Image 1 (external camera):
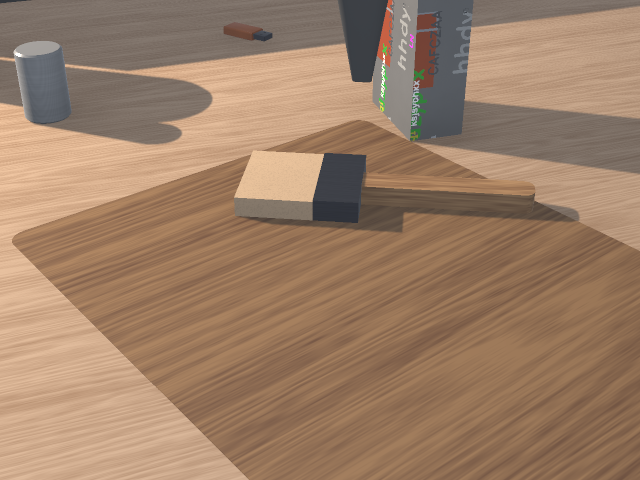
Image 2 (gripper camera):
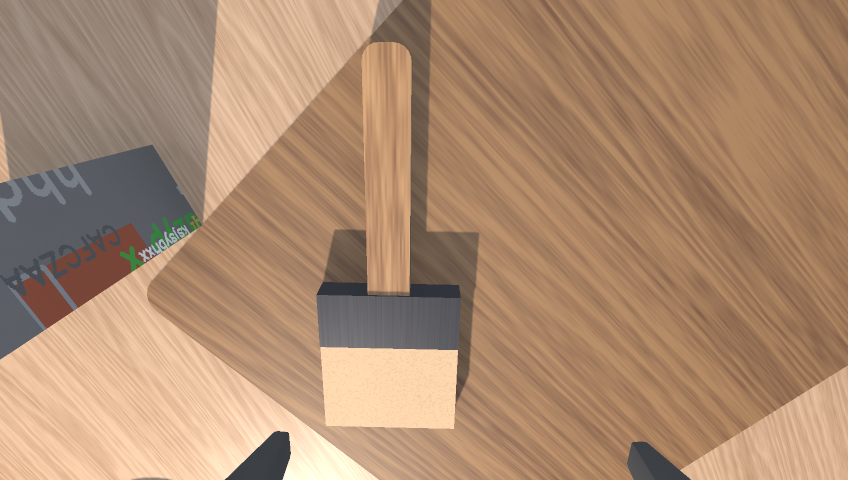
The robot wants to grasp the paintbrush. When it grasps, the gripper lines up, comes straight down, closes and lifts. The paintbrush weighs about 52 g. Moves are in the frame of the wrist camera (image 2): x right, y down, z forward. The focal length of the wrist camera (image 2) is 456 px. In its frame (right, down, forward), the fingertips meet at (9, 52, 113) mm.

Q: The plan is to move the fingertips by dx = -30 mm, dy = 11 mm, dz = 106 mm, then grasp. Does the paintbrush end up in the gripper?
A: Yes.

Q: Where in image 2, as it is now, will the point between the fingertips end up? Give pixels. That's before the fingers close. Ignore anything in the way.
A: (379, 370)

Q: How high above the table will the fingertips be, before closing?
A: 4 mm

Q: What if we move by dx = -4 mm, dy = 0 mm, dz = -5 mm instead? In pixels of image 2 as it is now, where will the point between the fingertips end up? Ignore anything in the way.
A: (443, 457)

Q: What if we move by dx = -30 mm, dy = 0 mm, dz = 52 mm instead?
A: (363, 383)

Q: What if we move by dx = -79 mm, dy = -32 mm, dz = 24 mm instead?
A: (190, 305)

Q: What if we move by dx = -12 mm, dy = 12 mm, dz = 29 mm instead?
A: (414, 444)

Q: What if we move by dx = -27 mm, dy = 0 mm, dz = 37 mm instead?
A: (369, 396)

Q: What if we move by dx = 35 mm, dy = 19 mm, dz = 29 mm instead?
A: (562, 465)
